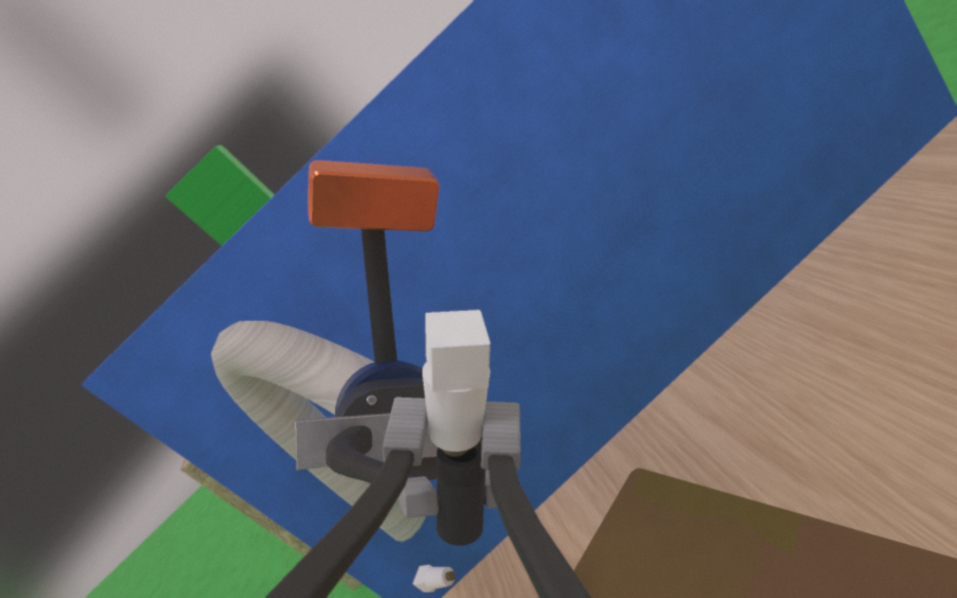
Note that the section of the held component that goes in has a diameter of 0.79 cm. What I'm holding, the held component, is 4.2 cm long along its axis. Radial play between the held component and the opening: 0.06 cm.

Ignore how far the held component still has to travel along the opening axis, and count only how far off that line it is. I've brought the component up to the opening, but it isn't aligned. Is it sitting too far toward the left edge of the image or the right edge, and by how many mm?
The left edge, 1.9 mm

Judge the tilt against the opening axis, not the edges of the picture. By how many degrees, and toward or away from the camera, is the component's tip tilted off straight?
3 degrees, away from the camera.

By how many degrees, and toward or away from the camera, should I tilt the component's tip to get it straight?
3 degrees, toward the camera.
